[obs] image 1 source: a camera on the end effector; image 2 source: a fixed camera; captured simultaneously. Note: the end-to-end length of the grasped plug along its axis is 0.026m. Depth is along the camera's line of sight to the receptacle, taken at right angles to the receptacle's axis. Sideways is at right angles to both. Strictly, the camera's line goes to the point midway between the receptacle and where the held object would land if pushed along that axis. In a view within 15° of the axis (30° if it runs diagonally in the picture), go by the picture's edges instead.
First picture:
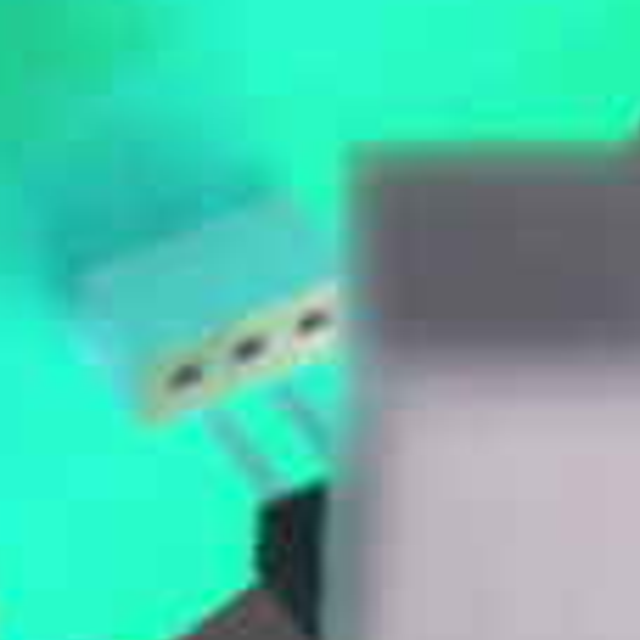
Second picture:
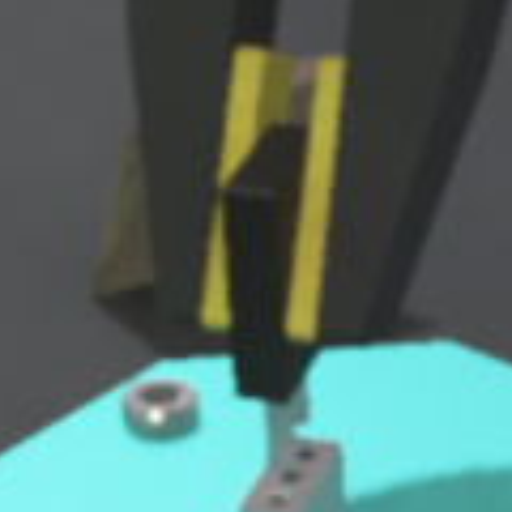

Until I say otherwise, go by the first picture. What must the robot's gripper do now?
It's lined up and straight, so push it straight in.
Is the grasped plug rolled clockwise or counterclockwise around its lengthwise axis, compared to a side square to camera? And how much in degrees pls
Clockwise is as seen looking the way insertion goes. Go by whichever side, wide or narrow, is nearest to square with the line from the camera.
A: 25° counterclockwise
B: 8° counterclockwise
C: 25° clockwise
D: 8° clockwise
C
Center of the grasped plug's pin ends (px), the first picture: (279, 388)
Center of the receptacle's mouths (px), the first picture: (251, 351)
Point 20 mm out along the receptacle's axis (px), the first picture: (485, 638)
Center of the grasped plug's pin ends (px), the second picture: (289, 445)
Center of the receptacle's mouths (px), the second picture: (290, 475)
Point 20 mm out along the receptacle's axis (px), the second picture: (278, 253)
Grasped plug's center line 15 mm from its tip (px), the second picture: (279, 279)
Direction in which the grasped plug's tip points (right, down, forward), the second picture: [0.05, 0.91, 0.42]
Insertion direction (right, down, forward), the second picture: [0.05, 0.91, 0.42]
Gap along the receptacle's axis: 3 mm
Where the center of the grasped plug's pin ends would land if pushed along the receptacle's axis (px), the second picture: (290, 475)
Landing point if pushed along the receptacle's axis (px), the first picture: (250, 352)
